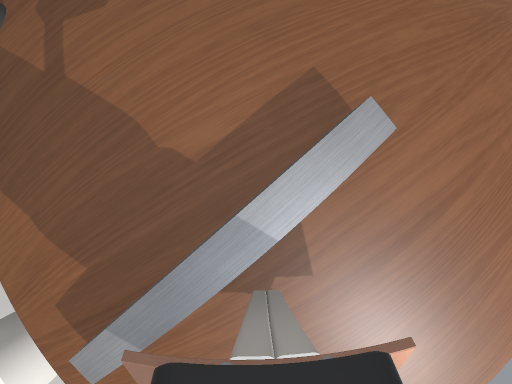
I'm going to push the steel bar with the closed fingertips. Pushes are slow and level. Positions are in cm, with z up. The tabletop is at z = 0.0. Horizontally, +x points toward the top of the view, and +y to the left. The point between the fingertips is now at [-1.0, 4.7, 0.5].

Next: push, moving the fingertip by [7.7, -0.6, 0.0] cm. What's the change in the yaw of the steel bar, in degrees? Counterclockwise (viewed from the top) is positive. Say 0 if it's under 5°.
17

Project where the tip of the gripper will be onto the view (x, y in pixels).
[277, 140]

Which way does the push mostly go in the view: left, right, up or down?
up
